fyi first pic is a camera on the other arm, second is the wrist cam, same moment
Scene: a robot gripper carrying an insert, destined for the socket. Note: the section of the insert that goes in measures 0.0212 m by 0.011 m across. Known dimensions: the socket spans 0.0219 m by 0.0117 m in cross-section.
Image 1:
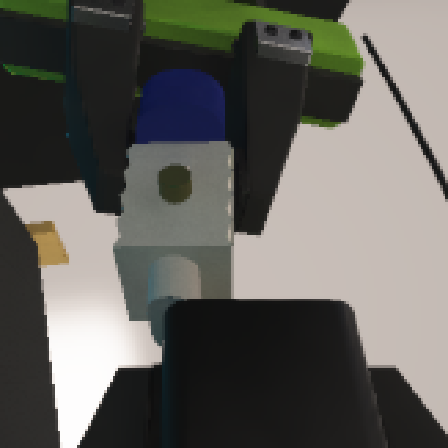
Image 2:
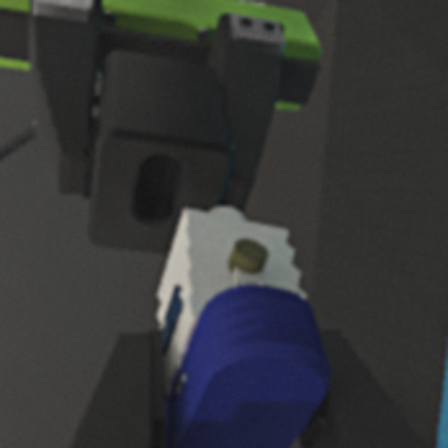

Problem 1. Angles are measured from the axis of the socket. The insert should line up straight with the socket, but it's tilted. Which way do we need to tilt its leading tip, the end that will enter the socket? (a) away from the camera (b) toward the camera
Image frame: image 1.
b

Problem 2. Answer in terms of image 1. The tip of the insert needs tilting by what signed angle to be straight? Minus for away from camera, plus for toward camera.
+5.5°

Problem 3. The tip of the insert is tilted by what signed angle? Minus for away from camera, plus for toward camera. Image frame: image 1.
-5.5°

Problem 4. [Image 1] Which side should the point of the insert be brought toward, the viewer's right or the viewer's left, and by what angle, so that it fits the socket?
The viewer's right, 3.1°

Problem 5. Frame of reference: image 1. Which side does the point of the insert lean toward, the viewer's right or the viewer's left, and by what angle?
The viewer's left, 3.1°

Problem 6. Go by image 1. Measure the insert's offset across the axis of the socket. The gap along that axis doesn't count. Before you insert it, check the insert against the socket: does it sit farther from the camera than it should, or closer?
Farther

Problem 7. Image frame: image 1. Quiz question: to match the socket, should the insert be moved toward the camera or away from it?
Toward it

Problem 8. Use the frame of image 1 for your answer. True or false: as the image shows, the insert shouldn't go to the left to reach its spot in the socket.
True

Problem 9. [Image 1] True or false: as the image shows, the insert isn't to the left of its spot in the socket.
False
